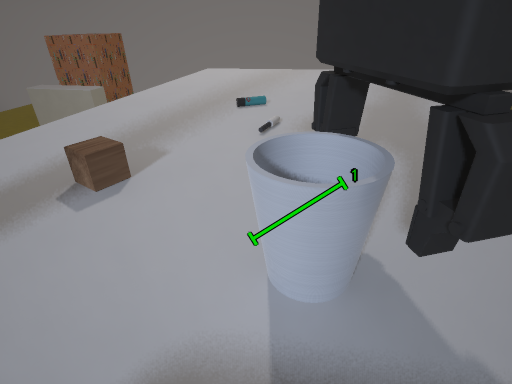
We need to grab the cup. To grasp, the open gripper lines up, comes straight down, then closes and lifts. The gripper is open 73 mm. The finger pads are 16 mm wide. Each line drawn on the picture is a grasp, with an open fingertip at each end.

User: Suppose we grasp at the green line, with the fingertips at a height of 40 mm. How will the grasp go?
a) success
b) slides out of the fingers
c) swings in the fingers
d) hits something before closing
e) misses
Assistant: a

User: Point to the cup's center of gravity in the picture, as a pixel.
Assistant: (311, 221)
